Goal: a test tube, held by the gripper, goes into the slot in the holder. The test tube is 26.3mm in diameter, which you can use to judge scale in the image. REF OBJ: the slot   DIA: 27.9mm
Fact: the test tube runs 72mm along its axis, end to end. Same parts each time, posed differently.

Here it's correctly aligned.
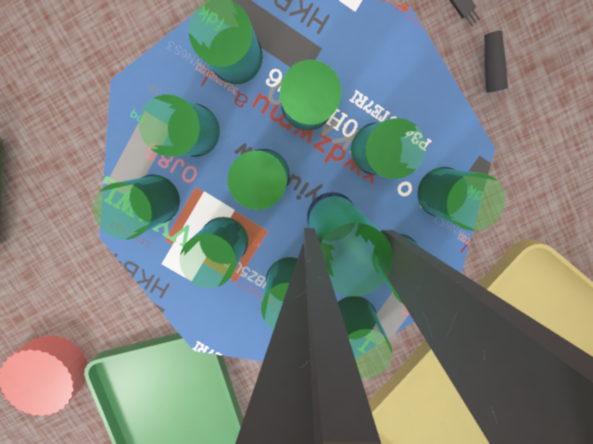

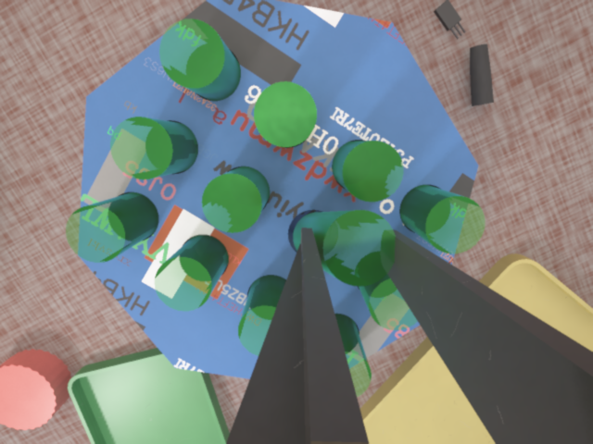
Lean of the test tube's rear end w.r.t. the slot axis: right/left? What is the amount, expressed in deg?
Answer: right, 8.6 degrees
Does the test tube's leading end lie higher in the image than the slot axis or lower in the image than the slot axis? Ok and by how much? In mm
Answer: higher, 0.6 mm
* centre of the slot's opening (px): (313, 234)
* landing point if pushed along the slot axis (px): (316, 233)
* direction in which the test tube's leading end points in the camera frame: [-0.15, -0.01, 0.99]

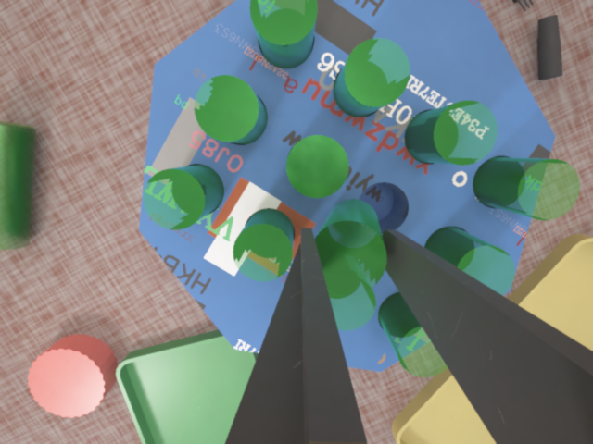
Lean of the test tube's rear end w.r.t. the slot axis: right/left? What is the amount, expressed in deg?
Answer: left, 9.9 degrees
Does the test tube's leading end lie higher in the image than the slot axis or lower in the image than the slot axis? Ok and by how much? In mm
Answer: lower, 7.6 mm
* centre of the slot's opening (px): (382, 208)
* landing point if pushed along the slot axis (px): (351, 222)
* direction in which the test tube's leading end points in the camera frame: [0.17, -0.16, 0.97]
